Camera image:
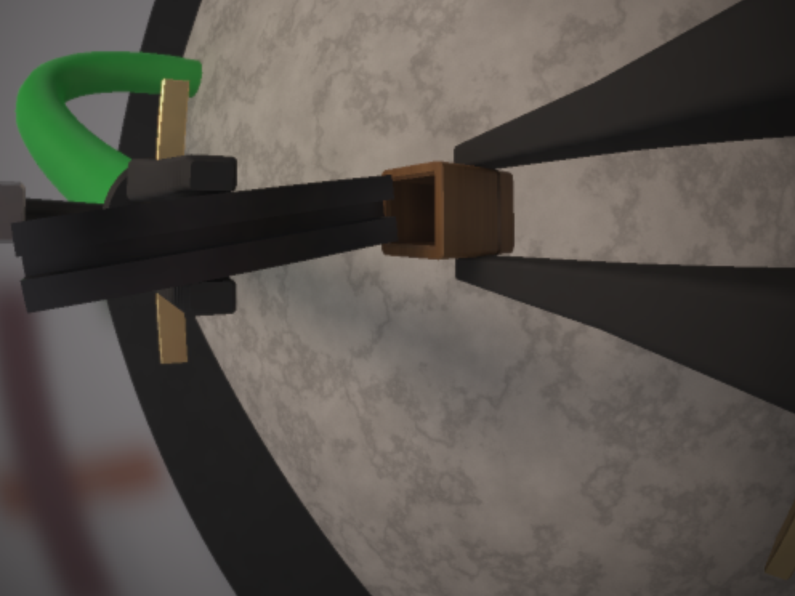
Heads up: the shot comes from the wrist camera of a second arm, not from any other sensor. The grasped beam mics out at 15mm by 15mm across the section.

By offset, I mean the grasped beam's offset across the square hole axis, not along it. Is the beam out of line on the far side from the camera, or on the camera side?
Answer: On the far side from the camera, 3.8 mm.
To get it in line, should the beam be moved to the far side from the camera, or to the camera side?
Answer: To the camera side, 3.8 mm.
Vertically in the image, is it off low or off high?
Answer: High
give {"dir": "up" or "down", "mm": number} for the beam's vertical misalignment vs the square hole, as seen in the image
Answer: {"dir": "up", "mm": 0.6}
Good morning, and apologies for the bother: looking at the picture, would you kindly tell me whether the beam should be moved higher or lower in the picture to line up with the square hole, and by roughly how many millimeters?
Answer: Lower, by 0.6 mm
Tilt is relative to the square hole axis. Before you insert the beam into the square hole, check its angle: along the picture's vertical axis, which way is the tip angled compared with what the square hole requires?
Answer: Up
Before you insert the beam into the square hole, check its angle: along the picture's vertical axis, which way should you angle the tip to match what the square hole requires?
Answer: Down
